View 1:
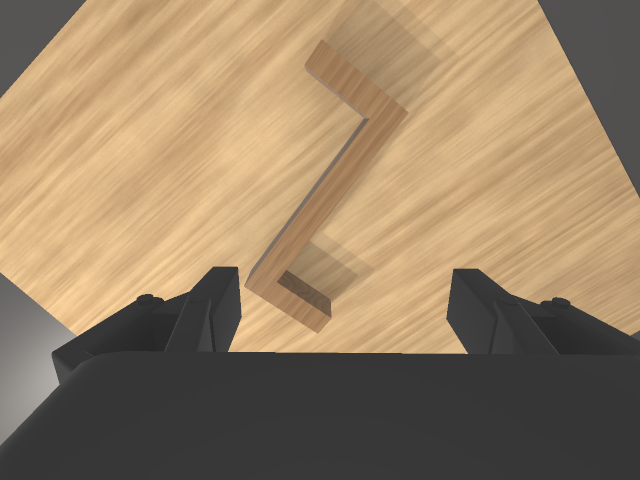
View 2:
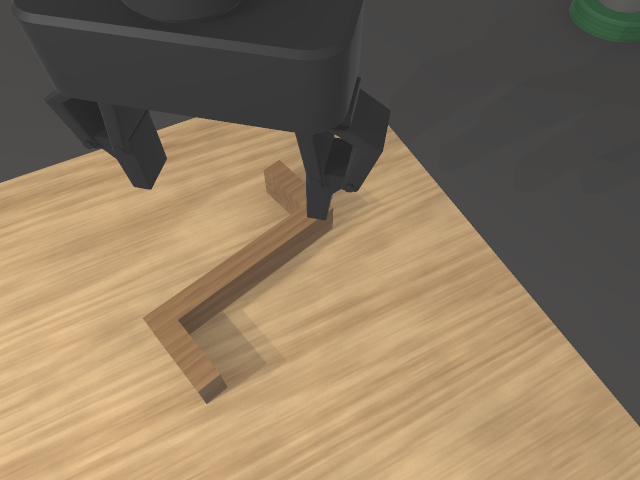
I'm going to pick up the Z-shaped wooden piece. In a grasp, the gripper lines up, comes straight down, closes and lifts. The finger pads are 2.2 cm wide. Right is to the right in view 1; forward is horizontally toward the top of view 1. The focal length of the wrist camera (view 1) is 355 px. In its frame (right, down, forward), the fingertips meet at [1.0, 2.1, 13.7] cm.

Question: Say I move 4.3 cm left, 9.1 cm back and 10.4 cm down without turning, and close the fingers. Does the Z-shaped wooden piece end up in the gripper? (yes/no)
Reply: no

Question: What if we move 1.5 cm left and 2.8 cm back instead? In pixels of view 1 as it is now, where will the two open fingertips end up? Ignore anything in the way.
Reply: [208, 353] and [405, 355]

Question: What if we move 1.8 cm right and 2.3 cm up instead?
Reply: [280, 326] and [529, 328]

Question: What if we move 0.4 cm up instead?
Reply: [237, 298] and [453, 299]

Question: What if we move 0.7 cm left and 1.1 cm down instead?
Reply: [229, 280] and [424, 282]

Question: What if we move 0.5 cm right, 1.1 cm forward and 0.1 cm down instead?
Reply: [251, 265] and [465, 267]

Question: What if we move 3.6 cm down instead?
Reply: [255, 258] and [424, 259]

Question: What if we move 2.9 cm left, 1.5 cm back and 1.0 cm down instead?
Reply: [180, 313] and [370, 315]

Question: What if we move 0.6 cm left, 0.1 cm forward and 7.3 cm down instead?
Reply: [256, 232] and [396, 233]
